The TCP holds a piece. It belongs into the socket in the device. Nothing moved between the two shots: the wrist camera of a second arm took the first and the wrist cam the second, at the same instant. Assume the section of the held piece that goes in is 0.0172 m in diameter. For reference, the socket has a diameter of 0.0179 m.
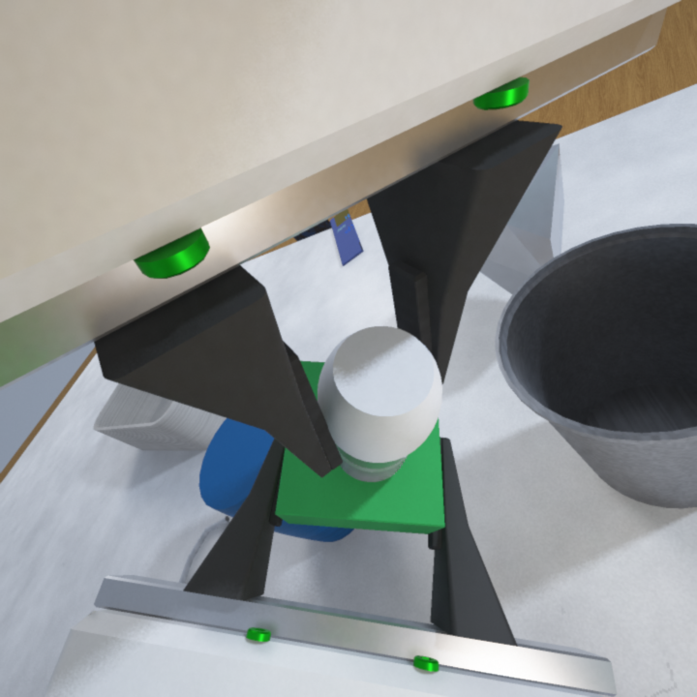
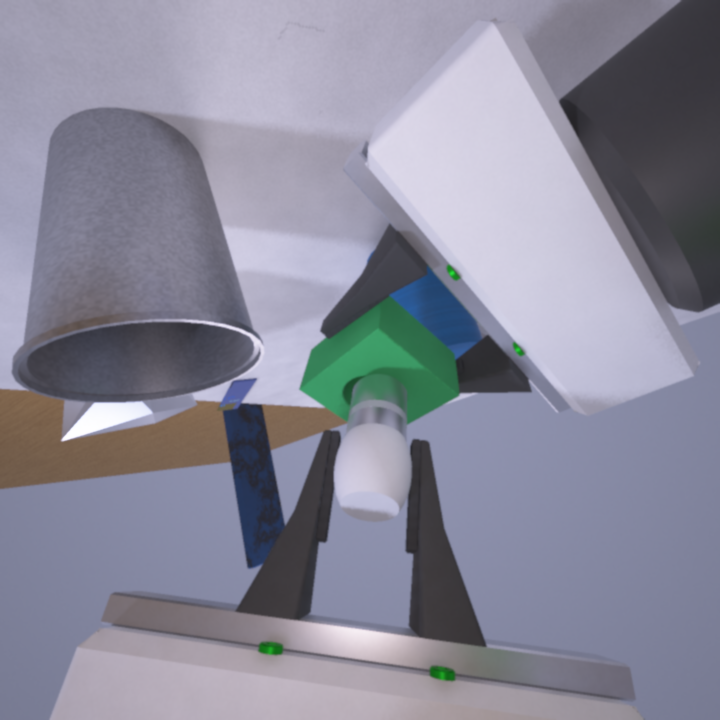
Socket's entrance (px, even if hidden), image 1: [367, 423]
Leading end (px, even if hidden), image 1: [369, 443]
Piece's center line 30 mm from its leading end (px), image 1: [379, 391]
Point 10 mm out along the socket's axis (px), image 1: [368, 408]
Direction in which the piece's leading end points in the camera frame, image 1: [0.01, 0.51, 0.86]
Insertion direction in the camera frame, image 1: [0.01, 0.51, 0.86]
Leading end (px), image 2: [380, 392]
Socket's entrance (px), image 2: [369, 395]
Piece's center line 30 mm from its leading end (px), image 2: [372, 476]
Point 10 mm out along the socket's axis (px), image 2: [367, 419]
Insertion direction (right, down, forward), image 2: [0.11, -0.65, 0.75]
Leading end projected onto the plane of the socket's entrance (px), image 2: [380, 386]
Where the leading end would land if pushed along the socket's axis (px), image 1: [369, 447]
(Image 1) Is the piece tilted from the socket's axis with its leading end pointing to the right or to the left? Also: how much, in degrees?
0°
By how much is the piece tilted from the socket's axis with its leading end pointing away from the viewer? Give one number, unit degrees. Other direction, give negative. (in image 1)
0
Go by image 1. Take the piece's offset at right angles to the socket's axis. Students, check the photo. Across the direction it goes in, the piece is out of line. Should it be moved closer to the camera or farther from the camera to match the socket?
Farther
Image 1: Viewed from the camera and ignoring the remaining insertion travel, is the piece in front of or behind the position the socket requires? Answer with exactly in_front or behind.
in_front
